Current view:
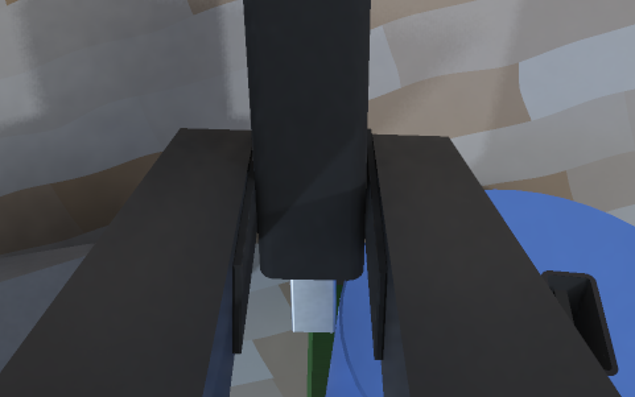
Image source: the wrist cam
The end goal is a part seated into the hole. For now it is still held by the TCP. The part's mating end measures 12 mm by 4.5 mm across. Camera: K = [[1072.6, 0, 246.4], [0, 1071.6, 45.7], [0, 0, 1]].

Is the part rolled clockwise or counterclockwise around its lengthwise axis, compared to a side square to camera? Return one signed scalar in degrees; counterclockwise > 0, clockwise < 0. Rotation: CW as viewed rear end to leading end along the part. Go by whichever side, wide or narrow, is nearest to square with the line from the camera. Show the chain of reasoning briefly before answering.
Across its leading end, its midline runs from (293, 287) to (335, 288)
Square to the camera, that would run from (293, 287) to (335, 287)
So it's rolled about 2° clockwise
So: -2

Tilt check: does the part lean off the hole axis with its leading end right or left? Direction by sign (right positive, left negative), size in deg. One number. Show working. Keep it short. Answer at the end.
Leading end at (314, 287)
30 mm back along its center line: (311, 70)
If it were straight, that would be at (342, 66)
The difference has a component of 28.1 px left
At about 10.98 px/mm, that's 28.1 / 10.98 = 2.6 mm
Its rear end leans asin(2.6 / 30) = 5° that way, so its leading end points right
So: +5

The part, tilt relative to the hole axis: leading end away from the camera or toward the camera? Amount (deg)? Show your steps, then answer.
Leading end at (314, 287)
30 mm back along its center line: (311, 70)
If it were straight, that would be at (342, 66)
The difference has a component of 10.3 px toward the camera
At about 6.94 px/mm, that's 10.3 / 6.94 = 1.5 mm
Its rear end leans asin(1.5 / 30) = 3° that way, so its leading end points away from the camera
So: 3° away
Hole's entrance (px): (578, 320)
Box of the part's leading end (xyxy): [291, 244, 335, 334]
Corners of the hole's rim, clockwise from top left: (546, 274), (589, 278), (612, 371), (565, 367)
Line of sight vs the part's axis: 39°
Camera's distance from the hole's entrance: 12.2 cm
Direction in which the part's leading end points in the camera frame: [0.05, 0.79, 0.61]
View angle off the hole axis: 43°

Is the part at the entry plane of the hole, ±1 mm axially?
Yes
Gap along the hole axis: 0.5 mm
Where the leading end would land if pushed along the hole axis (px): (314, 290)
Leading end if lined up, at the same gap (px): (579, 317)
